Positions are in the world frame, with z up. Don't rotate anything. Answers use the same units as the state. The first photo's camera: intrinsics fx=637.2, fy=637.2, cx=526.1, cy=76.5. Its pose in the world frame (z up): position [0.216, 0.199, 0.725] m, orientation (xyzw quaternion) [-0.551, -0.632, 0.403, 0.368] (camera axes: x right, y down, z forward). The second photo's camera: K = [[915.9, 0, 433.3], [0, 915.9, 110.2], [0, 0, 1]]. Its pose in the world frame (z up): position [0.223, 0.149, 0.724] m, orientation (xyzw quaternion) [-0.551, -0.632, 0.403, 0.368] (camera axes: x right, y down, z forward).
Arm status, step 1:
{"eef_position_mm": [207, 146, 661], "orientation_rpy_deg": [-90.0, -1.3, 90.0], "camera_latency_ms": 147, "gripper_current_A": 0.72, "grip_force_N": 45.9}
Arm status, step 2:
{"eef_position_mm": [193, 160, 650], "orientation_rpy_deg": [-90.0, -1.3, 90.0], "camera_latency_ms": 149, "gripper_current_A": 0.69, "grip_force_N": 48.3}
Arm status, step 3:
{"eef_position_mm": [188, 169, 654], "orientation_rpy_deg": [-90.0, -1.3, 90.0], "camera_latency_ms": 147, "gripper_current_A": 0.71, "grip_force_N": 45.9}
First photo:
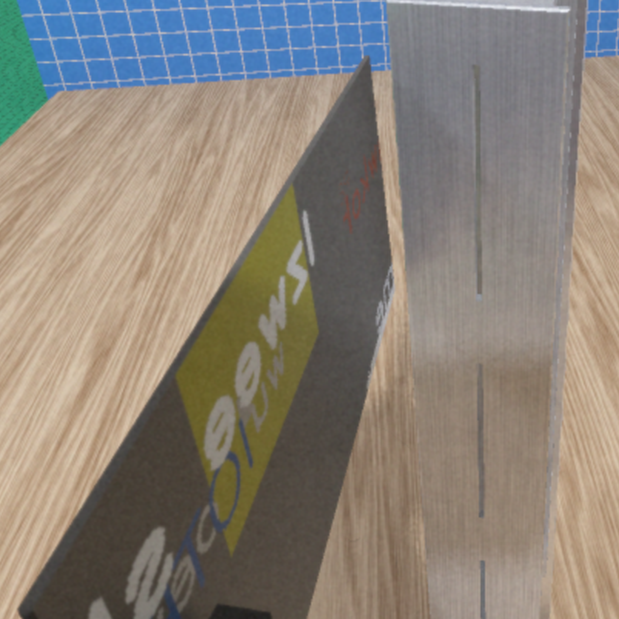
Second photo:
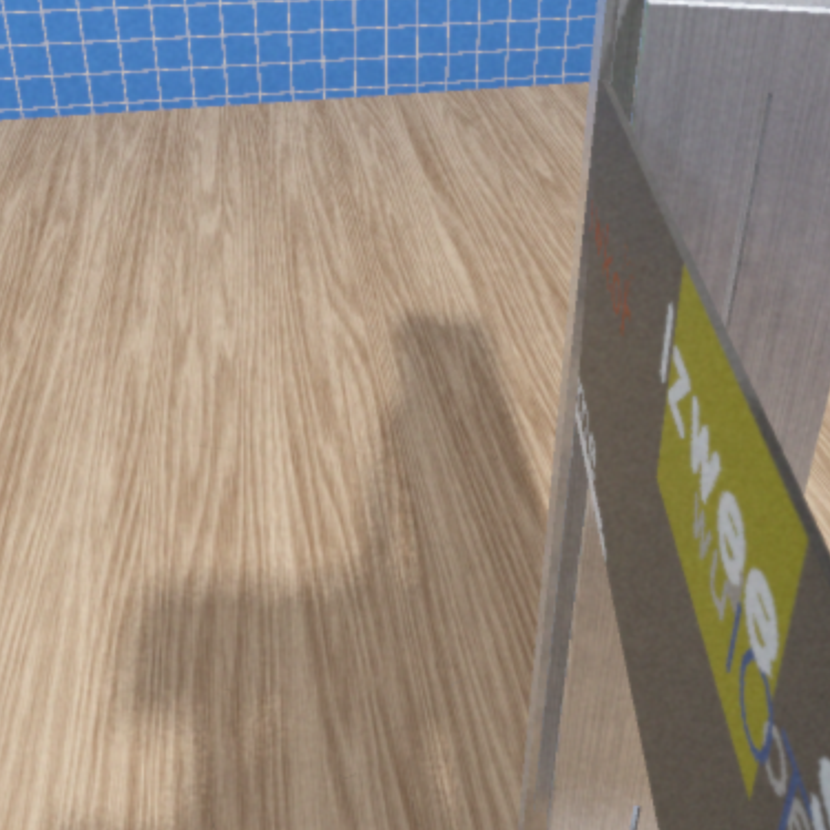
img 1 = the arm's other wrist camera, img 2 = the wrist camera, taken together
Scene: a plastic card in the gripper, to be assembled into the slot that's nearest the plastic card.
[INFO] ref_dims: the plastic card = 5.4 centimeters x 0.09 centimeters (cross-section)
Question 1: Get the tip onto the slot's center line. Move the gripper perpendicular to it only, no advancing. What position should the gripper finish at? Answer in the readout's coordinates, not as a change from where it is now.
[188, 188, 653]
